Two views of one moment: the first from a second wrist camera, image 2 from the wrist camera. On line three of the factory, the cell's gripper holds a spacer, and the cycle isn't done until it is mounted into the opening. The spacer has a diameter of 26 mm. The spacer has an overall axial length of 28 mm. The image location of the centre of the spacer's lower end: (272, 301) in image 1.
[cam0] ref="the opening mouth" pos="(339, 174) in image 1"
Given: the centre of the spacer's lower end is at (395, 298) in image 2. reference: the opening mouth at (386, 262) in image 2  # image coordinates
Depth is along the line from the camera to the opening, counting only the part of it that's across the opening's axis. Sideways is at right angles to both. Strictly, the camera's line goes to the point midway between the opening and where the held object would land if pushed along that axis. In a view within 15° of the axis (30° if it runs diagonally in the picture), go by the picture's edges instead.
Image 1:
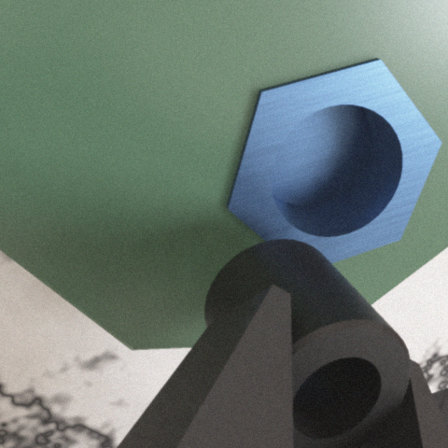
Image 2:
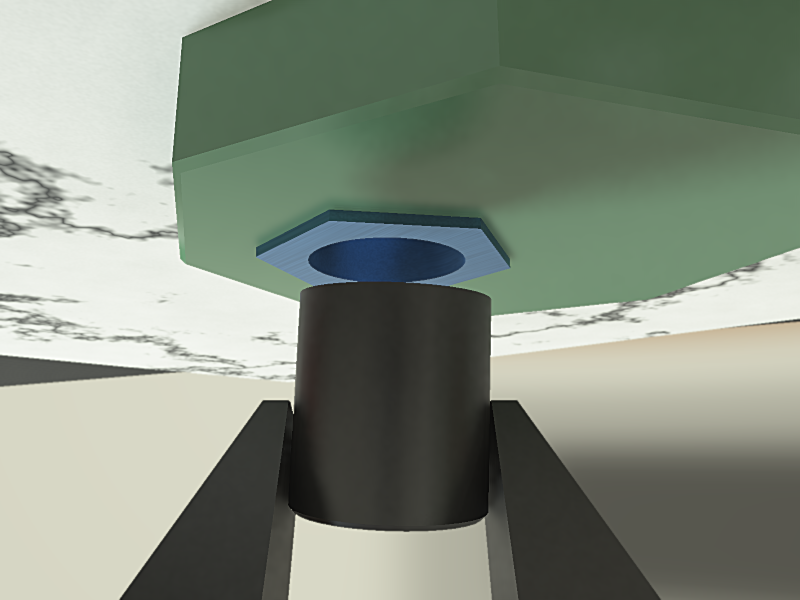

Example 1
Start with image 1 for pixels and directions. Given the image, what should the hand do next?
Swing the spacer's tail end 5° to the left, pivoting on its leading end. Move the spacer 24.5 mm to the right and 7.6 mm nearer to the camera. Then push it straight in.
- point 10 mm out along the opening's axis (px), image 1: (358, 194)
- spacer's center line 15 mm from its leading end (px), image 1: (303, 347)
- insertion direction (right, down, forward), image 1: [-0.32, -0.46, 0.83]
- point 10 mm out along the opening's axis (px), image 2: (386, 317)
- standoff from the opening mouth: 12.7 mm
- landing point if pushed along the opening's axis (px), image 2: (395, 210)
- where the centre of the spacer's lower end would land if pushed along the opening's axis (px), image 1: (257, 267)

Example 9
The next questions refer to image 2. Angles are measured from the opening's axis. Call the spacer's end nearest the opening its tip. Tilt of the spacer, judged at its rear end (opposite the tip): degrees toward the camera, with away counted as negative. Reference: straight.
-5°

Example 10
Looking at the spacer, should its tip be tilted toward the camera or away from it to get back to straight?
away
